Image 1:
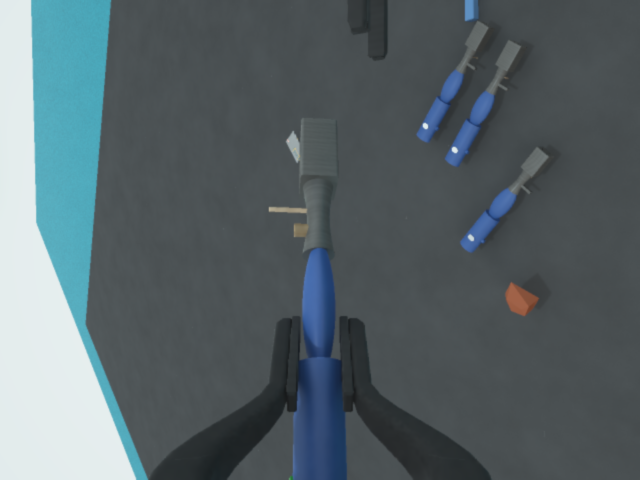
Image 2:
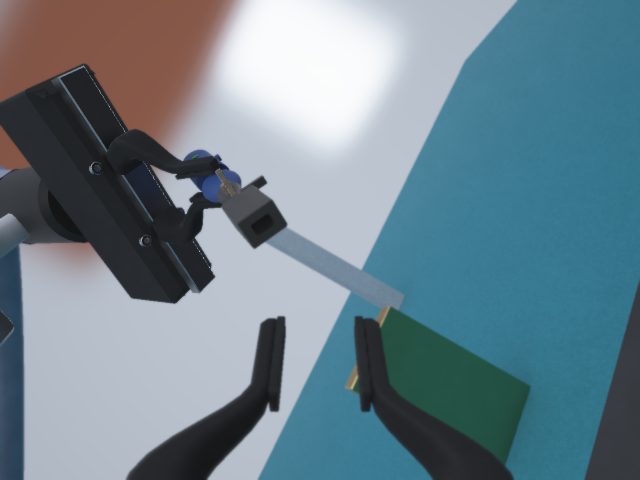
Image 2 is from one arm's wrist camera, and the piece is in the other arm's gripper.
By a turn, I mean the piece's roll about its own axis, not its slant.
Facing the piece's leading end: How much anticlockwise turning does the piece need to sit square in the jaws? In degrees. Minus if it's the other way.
-5
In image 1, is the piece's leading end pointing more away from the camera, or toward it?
away
